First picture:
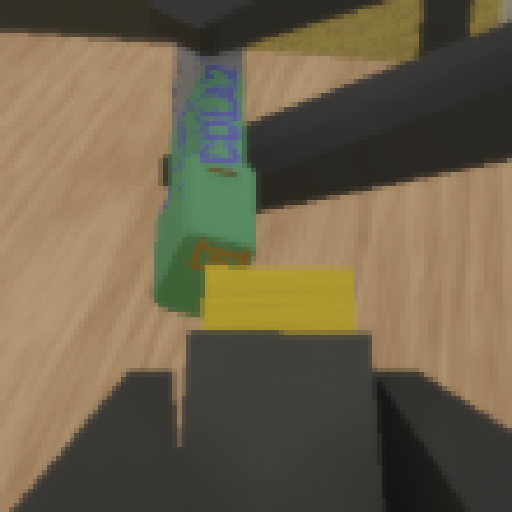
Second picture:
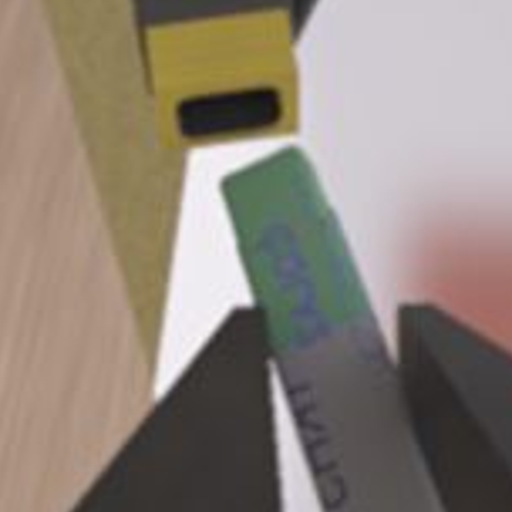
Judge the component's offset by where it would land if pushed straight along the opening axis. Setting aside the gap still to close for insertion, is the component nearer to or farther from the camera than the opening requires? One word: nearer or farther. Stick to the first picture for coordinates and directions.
nearer

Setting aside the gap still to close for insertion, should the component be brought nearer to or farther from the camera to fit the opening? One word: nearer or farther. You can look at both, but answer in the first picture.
farther

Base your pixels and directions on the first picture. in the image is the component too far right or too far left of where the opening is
too far left

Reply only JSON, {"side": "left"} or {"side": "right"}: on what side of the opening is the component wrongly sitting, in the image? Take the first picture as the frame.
{"side": "left"}

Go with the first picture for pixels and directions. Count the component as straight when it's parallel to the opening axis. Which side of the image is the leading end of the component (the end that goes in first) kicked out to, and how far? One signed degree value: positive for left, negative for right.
-2°

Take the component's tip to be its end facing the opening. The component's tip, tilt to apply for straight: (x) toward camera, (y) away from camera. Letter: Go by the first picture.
x

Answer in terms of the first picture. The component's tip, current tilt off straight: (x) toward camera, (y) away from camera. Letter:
y

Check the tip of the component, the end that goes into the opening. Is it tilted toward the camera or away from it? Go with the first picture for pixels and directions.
Away from it
